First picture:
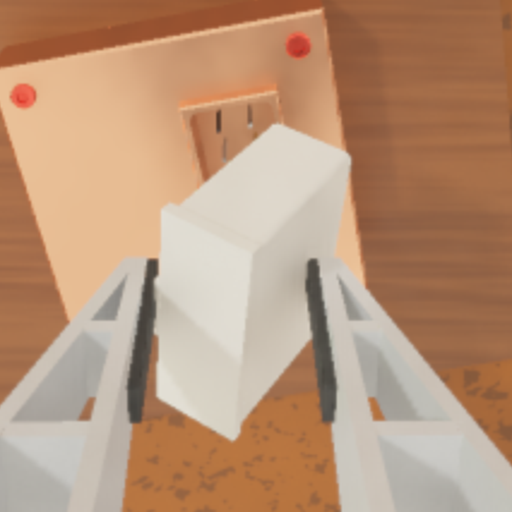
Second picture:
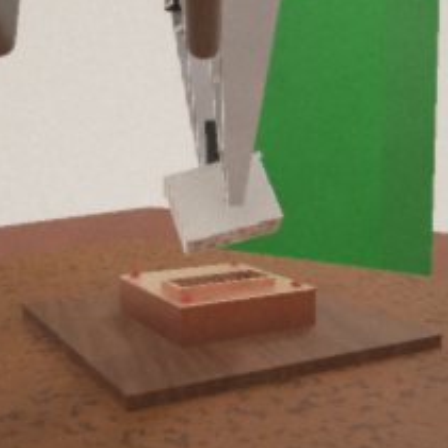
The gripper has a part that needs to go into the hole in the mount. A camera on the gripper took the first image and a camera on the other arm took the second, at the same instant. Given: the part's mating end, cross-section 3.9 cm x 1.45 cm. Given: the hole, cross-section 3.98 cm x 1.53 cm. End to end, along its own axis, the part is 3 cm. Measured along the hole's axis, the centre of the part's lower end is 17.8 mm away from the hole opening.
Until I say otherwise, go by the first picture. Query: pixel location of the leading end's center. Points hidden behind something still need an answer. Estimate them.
[299, 229]
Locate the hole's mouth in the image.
[249, 203]
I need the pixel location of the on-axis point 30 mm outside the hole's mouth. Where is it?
[252, 287]
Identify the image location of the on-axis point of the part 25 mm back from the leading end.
[216, 315]
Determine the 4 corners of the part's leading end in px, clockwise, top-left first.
[273, 120], [353, 153], [322, 326], [254, 292]
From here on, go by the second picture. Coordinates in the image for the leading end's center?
[234, 236]
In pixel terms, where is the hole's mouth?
[218, 278]
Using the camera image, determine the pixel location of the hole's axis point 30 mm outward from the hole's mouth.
[217, 204]
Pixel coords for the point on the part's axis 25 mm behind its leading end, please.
[213, 182]
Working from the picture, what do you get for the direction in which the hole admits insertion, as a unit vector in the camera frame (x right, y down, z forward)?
[0.01, 0.99, 0.13]
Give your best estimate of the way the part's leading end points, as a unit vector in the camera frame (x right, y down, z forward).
[0.32, 0.87, -0.37]
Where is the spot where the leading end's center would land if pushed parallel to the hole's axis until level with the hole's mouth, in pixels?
[234, 281]
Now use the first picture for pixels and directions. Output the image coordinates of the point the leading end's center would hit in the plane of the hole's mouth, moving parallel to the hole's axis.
[293, 184]
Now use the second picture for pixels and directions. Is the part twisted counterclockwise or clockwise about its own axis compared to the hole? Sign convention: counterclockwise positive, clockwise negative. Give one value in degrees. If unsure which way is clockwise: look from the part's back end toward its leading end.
-19
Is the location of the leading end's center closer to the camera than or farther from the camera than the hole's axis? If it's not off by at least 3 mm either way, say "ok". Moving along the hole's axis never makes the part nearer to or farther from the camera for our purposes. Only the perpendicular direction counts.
closer
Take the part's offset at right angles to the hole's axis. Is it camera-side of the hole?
Yes.
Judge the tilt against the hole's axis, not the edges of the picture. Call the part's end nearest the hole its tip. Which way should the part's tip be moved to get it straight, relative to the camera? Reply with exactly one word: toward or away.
away
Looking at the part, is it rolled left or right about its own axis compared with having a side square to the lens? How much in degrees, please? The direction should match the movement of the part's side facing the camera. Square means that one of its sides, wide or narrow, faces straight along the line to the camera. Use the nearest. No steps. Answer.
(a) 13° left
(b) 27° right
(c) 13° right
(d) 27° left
c
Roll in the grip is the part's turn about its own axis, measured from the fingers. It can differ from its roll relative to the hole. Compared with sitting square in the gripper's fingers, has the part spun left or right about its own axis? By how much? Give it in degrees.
left, 4°
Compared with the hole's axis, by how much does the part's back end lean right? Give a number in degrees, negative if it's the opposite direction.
-18
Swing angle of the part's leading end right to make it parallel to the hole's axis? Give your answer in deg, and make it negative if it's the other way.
-18
